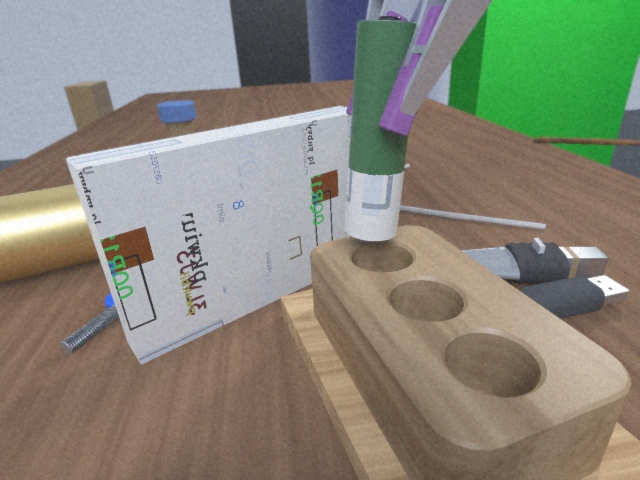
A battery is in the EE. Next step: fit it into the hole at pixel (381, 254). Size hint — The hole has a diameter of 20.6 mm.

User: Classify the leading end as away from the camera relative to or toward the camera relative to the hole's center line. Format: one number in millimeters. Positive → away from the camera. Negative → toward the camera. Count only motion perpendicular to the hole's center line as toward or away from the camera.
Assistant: 8.6

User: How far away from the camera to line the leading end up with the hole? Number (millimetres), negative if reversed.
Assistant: -8.6

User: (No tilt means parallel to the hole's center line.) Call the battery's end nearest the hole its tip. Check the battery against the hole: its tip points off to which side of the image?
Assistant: Left

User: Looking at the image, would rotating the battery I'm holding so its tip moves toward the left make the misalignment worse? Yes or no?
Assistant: Yes

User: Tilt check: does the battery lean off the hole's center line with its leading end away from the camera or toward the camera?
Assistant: Toward

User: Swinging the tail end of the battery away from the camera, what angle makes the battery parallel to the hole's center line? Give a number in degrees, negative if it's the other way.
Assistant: -2

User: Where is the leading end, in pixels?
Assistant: (370, 231)

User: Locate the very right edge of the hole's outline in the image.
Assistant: (412, 255)

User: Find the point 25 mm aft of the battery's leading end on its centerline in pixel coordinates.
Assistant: (376, 160)

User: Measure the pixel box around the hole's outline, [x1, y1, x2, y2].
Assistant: [351, 241, 412, 270]

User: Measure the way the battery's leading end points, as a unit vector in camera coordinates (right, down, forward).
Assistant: [-0.04, 0.90, 0.43]

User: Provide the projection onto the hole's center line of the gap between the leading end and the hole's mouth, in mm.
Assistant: 4.7 mm

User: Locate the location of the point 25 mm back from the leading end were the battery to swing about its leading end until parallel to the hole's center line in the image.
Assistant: (370, 161)

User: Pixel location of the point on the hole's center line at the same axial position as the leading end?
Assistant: (382, 242)

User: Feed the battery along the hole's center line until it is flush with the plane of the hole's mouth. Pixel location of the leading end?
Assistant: (370, 243)
